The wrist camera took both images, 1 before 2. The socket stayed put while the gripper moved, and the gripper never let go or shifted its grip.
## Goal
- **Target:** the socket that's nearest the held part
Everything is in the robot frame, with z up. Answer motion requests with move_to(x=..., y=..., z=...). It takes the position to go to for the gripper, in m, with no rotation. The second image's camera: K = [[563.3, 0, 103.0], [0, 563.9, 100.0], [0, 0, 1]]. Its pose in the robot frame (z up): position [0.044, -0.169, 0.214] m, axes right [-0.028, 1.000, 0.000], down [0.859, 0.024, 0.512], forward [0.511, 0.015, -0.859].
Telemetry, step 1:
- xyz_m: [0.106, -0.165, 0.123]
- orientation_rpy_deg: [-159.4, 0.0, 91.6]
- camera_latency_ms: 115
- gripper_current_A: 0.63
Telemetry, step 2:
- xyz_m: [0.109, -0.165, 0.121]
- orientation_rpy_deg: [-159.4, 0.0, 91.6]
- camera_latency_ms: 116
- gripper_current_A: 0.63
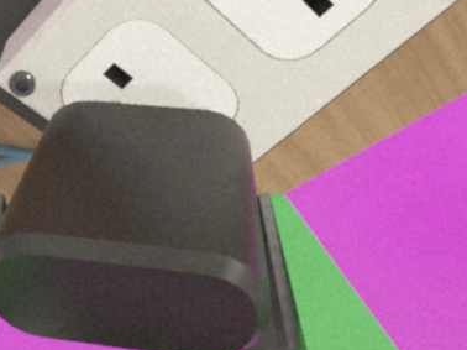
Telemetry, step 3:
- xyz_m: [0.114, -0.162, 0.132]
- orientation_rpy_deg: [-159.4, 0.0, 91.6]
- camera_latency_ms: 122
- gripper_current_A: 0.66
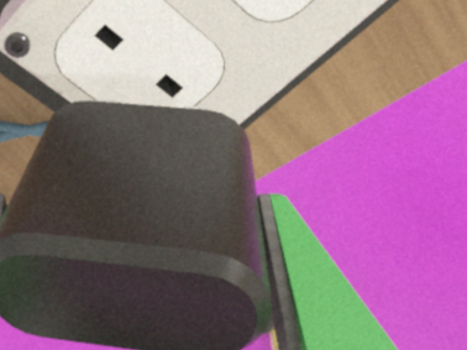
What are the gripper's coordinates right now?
[0.114, -0.162, 0.132]

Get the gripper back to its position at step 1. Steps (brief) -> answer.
Now at [0.114, -0.162, 0.132]
Move by [-0.008, -0.003, -0.009]
x: 0.114 - 0.008 = 0.106
y: -0.162 - 0.003 = -0.165
z: 0.132 - 0.009 = 0.123
Final answer: move_to(x=0.106, y=-0.165, z=0.123)

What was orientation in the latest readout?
[-159.4, 0.0, 91.6]
